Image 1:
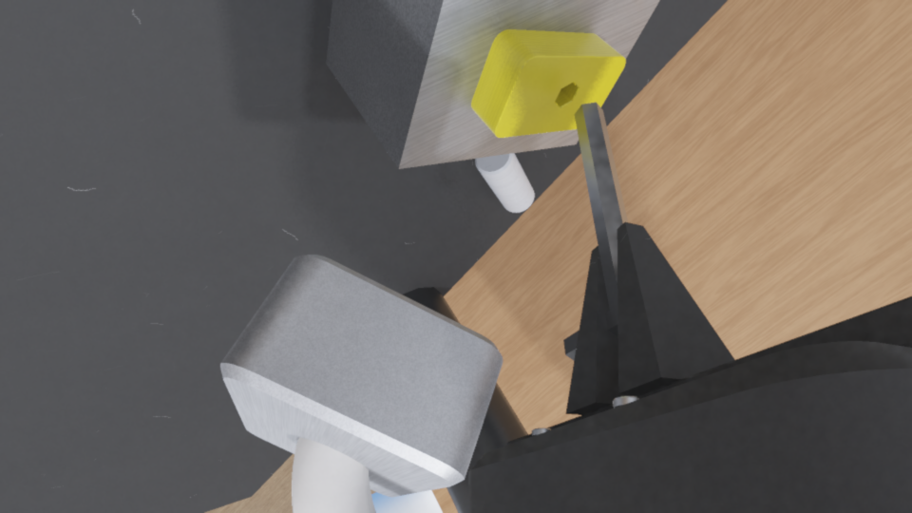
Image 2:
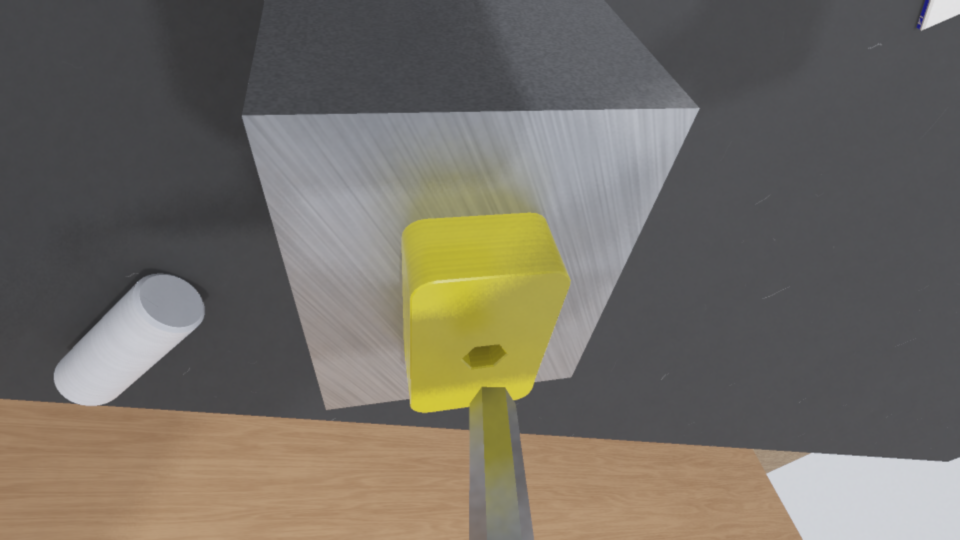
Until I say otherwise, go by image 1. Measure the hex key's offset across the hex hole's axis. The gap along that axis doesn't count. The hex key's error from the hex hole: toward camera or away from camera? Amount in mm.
Away from camera, 2 mm.
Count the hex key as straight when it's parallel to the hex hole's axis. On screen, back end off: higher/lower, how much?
Lower, 23°
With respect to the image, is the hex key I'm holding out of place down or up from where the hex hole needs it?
up
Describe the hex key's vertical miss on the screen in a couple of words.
Too far up
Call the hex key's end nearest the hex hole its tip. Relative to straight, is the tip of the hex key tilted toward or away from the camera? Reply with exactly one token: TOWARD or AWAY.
AWAY
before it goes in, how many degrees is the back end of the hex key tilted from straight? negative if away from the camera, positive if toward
+20°
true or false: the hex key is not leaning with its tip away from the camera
false
